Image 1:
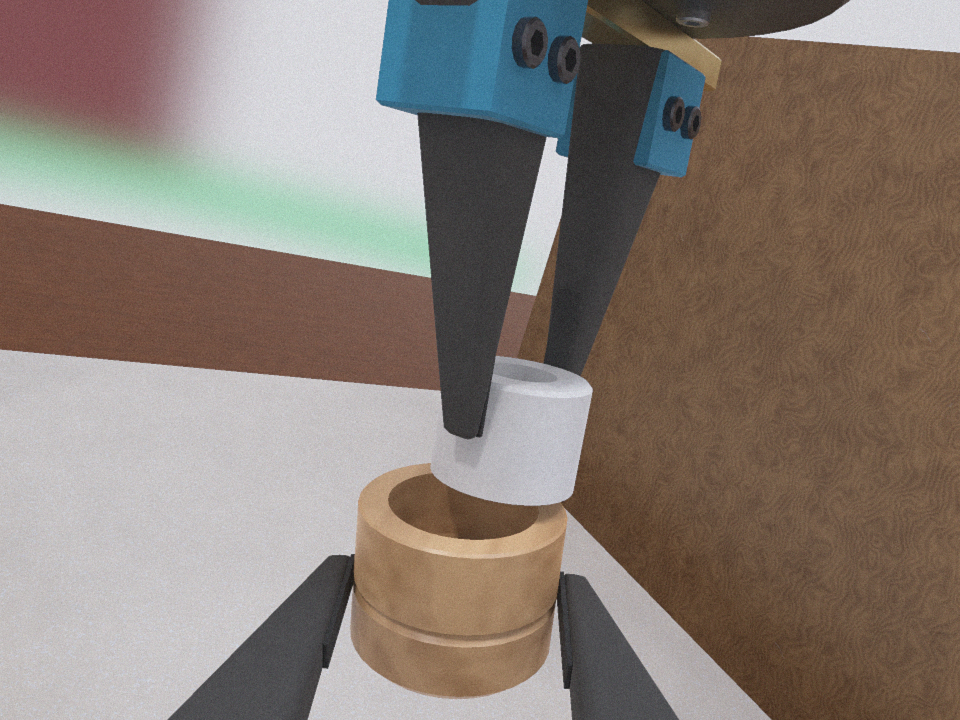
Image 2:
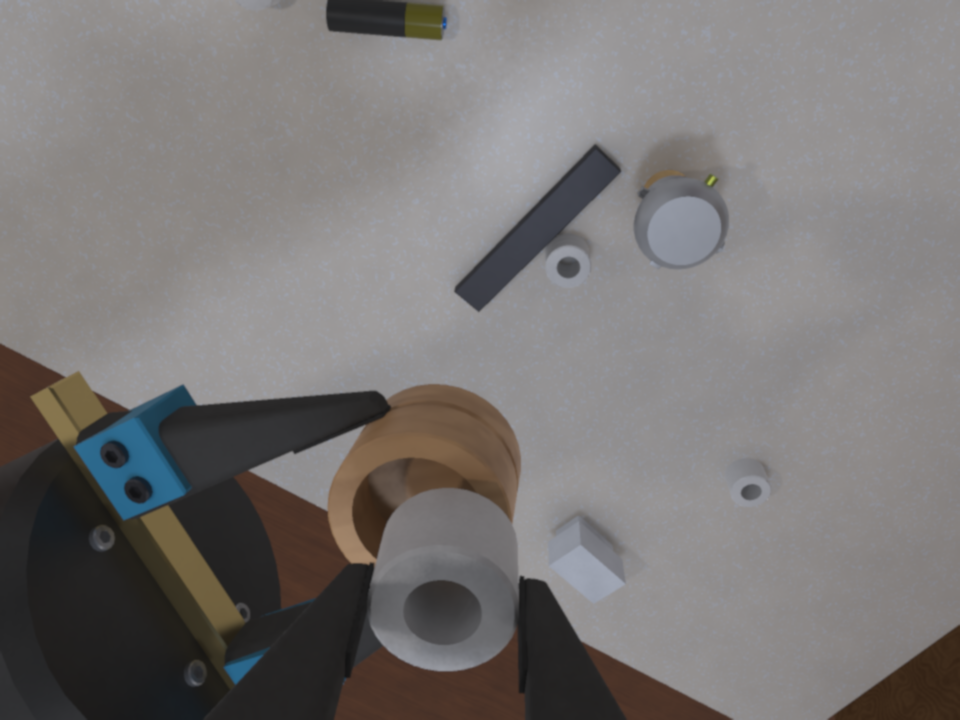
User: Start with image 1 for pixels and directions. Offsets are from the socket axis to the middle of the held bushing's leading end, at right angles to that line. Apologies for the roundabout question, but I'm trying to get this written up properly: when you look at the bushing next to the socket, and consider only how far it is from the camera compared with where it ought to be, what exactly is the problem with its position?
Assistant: It's too far from the camera

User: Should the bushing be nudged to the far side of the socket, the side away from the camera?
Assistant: No

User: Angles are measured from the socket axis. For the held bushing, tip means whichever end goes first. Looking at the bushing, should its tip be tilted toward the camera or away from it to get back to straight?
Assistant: away

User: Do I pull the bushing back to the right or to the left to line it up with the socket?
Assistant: left

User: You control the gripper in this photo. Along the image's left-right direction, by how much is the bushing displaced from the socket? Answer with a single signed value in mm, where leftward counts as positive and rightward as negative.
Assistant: -5.4 mm

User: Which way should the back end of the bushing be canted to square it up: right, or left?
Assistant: It should be canted left.

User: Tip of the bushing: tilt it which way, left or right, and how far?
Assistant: 3° to the right

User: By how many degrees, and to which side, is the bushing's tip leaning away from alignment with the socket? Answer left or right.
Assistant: 3 degrees, left
